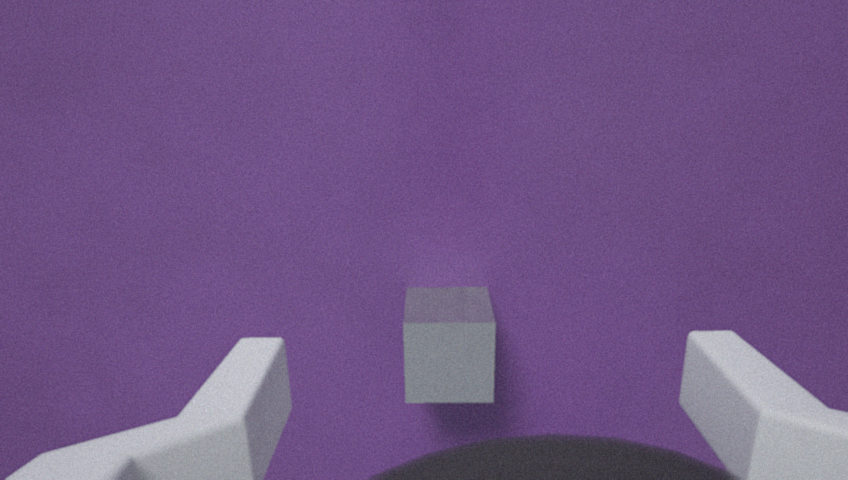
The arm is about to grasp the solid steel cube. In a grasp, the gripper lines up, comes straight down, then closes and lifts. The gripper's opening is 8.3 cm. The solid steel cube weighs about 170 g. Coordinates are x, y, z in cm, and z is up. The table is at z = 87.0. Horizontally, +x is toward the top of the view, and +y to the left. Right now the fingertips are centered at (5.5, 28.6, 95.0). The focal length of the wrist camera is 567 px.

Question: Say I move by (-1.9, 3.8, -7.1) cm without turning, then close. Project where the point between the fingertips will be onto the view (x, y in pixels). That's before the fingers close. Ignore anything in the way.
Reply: (351, 309)

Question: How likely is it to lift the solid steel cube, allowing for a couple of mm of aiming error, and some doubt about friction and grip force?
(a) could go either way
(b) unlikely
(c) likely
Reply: b
